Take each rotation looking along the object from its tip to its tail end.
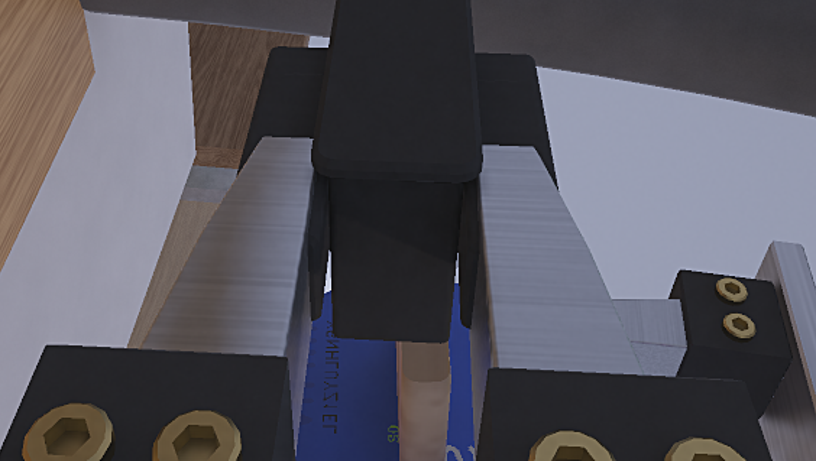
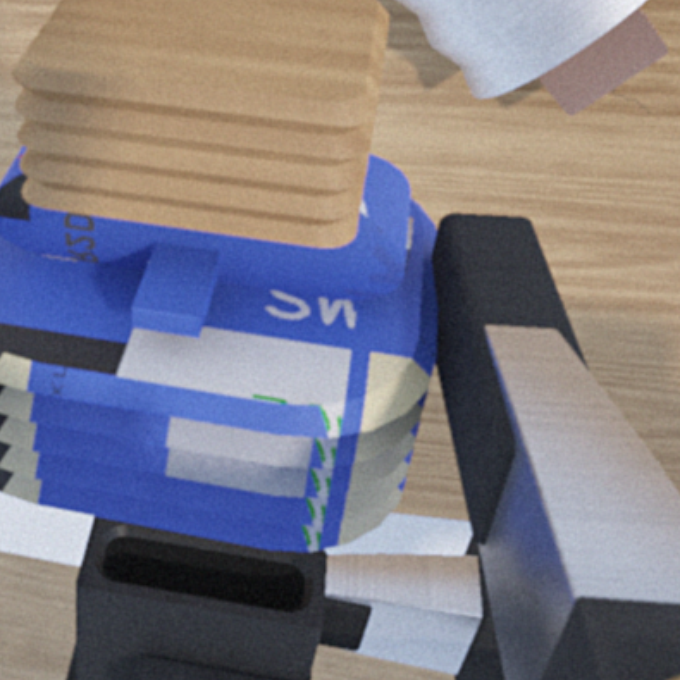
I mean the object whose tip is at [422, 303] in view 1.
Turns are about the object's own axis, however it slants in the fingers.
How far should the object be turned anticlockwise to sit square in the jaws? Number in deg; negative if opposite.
-9
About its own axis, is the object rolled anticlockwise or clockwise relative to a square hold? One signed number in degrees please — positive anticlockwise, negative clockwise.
+9
